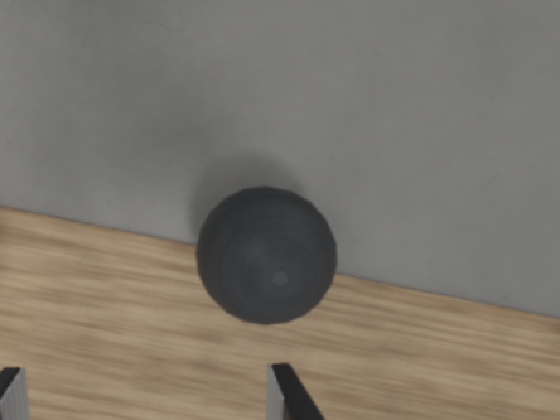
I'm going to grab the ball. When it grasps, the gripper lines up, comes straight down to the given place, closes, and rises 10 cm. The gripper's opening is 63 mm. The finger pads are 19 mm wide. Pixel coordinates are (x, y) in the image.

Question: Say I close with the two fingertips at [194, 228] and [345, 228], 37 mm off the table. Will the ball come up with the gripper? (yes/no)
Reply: yes
